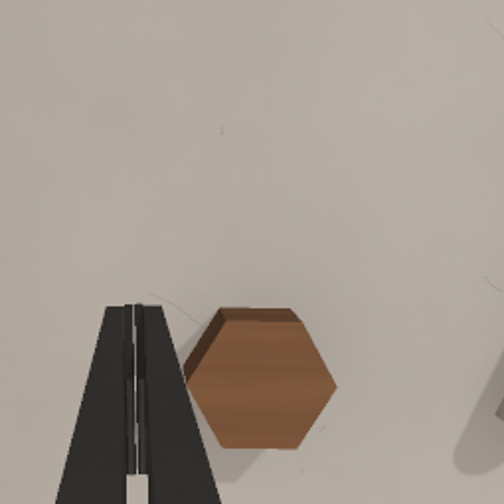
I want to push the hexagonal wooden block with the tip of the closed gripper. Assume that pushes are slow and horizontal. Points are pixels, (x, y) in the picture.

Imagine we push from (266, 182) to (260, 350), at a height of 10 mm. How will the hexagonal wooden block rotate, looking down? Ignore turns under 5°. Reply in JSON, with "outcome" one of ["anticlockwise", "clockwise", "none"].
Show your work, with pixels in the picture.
In the picture, it goes mostly down.
The center of mass is at (257, 376).
The push's line passes through the center of mass.
Pushing down, through the center of mass, slides it with almost no turn.
Answer: {"outcome": "none"}
